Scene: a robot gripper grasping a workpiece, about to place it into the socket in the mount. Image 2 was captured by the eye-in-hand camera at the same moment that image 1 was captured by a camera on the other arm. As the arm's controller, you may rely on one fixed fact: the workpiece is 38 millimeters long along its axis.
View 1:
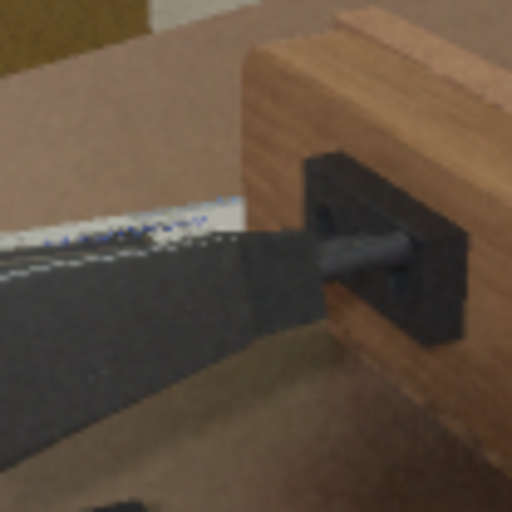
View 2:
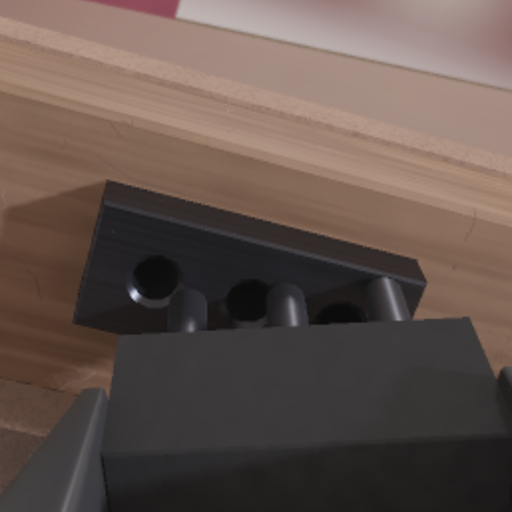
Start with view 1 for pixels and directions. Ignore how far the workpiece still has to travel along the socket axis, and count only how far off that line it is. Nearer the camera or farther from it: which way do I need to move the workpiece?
Farther from it.

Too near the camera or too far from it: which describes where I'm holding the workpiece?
Too near the camera.

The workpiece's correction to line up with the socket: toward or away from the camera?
Away

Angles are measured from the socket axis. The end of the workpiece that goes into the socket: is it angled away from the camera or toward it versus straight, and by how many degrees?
Toward the camera, 1.7°

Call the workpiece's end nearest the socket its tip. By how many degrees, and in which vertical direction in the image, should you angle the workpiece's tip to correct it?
2.4° down

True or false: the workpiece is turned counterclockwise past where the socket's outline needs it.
True
